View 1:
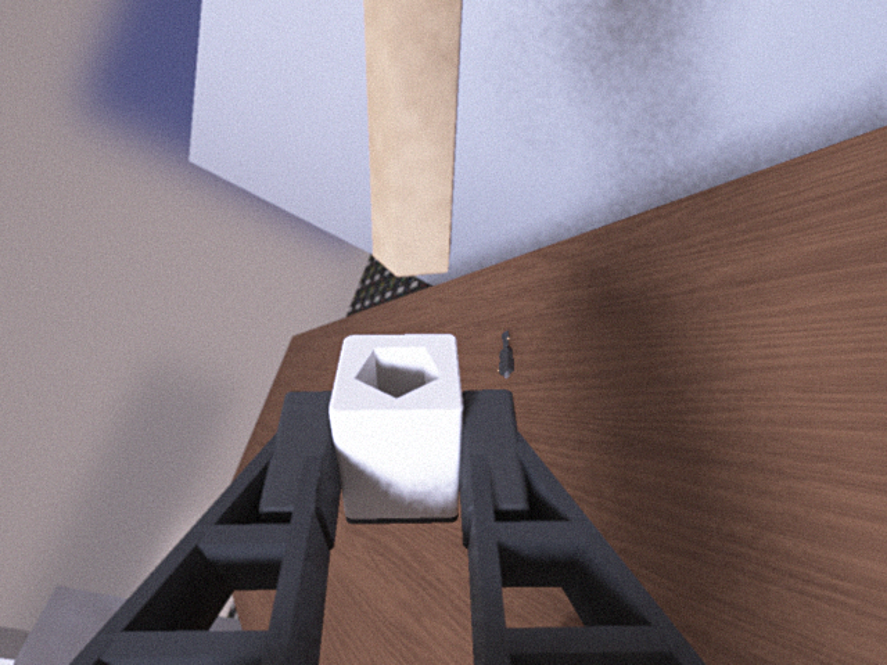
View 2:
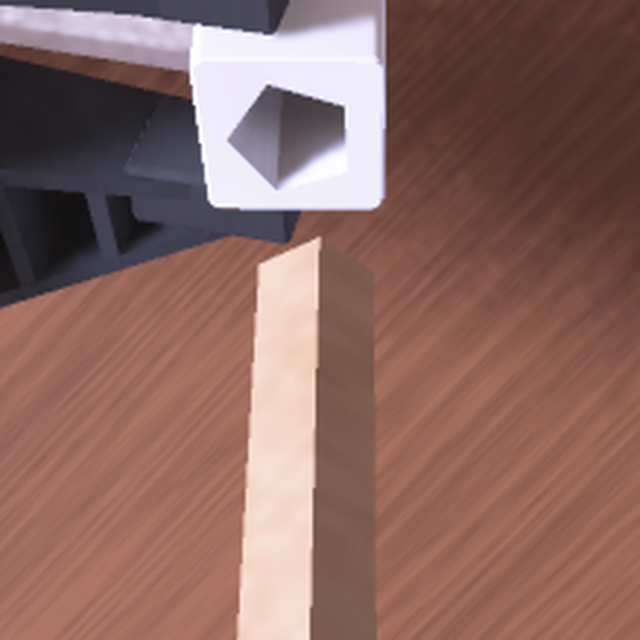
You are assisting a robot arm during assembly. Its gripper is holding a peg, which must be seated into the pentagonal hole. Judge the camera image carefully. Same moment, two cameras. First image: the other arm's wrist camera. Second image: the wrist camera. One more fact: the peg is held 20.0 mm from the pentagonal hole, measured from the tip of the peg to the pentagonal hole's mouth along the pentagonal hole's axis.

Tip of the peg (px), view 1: x=414, y=260
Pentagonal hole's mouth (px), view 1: x=398, y=369
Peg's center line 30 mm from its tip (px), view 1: x=416, y=57
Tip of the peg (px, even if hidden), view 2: x=315, y=278
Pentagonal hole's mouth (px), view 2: x=292, y=140
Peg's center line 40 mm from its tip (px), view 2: x=308, y=577
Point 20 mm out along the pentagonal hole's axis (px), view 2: x=285, y=256
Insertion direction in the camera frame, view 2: [0.01, -0.87, 0.50]
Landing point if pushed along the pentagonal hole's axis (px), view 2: x=320, y=163
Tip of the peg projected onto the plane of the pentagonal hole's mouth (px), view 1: x=417, y=357
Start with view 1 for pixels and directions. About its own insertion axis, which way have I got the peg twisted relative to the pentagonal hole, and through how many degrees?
Clockwise, through 24 degrees.
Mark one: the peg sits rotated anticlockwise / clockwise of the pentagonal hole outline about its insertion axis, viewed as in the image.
clockwise
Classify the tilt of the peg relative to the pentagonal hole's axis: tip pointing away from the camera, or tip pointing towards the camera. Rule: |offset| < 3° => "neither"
neither
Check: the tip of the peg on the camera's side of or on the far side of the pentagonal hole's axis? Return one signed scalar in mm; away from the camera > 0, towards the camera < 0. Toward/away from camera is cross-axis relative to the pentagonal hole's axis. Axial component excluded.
3.2
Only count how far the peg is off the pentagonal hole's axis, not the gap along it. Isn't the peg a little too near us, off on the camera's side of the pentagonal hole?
No
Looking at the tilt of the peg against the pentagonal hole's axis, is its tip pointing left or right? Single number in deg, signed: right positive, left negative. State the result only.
-2
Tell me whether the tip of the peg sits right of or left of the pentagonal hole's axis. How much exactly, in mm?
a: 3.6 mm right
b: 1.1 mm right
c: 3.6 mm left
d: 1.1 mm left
a
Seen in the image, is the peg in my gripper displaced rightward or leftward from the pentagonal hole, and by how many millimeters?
Rightward, 3.6 mm
